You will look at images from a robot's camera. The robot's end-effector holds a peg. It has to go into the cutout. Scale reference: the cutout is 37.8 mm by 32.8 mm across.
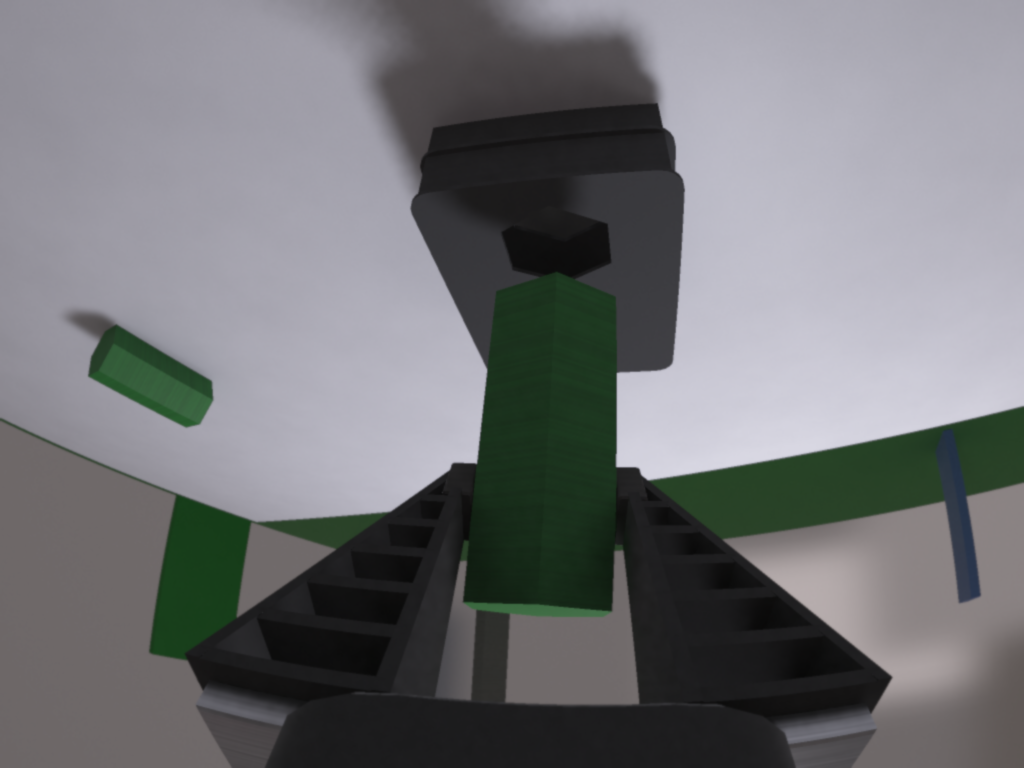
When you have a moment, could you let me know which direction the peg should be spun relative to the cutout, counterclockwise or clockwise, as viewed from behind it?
Counterclockwise

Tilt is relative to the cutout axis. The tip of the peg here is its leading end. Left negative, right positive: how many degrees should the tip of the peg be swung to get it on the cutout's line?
-2°

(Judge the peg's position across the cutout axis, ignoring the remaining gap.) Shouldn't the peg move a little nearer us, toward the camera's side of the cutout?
No

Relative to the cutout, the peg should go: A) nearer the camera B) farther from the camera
B
